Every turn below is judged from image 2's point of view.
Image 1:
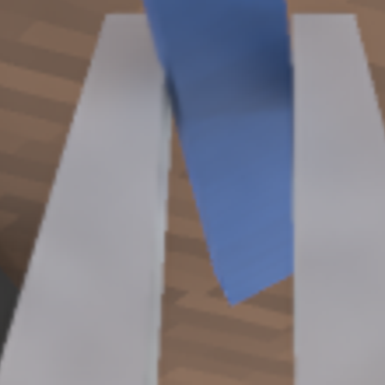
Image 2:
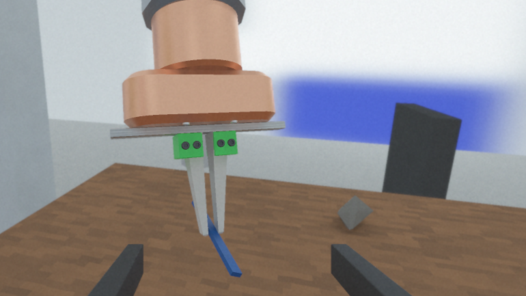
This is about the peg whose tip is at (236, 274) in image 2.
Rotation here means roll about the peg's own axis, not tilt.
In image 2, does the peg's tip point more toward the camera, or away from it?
Toward
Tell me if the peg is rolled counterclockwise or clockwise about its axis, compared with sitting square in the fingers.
Clockwise
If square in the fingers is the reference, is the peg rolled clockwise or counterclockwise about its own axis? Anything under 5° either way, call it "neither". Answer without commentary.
Clockwise
